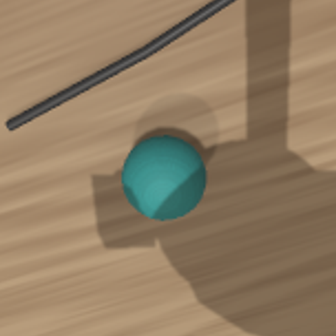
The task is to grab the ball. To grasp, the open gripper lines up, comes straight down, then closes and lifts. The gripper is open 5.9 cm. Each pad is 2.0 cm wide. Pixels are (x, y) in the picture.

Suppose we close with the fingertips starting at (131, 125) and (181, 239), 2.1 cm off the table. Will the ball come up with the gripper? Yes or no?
Yes
